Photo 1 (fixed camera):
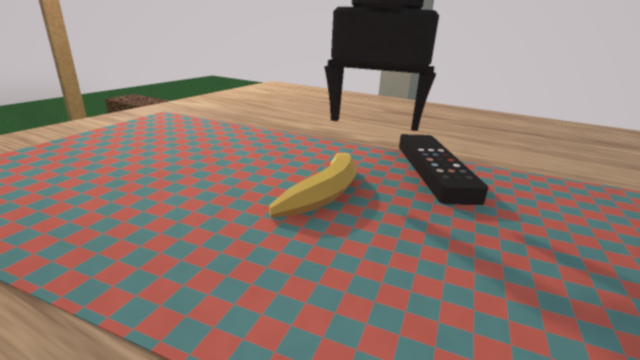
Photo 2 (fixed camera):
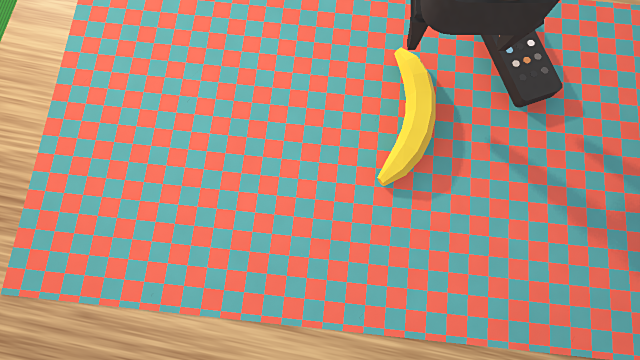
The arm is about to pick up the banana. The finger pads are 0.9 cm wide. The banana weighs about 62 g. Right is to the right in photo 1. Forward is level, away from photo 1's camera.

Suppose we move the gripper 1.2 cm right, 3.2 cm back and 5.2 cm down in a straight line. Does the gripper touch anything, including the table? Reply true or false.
true
